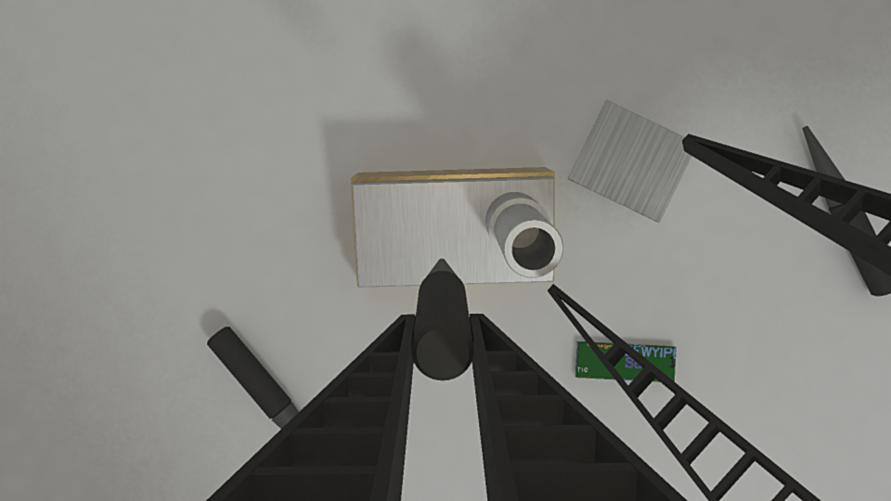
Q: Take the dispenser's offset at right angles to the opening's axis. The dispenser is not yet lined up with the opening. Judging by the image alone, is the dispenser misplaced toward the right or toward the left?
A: Toward the left

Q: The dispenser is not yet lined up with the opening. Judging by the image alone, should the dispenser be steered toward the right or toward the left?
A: Toward the right

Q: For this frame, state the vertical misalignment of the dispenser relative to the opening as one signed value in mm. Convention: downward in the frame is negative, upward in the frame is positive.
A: -3 mm
